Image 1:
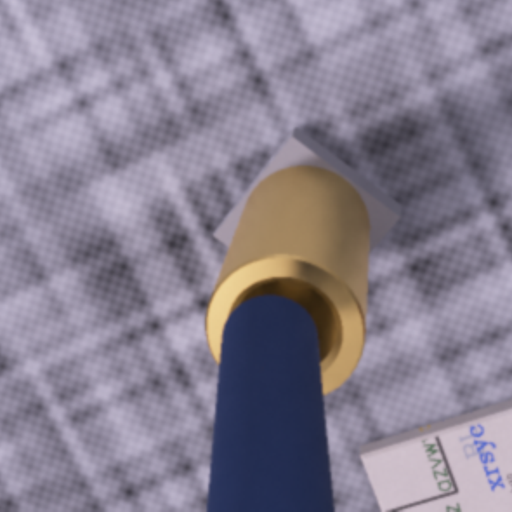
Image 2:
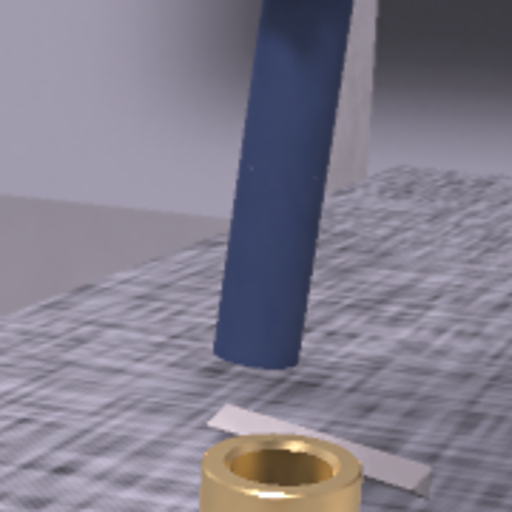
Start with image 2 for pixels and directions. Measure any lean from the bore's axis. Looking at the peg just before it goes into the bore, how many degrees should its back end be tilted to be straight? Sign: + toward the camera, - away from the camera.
+4.0°
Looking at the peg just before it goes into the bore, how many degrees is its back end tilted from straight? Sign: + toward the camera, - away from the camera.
-4.0°
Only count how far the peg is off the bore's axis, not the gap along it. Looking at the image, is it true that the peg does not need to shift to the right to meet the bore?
No
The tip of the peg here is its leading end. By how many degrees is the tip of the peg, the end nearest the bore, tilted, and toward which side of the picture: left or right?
5.0° to the left
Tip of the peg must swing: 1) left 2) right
2
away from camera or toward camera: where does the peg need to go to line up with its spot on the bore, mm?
toward camera, 4 mm
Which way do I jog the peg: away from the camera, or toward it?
toward
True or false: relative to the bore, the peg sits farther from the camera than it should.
True
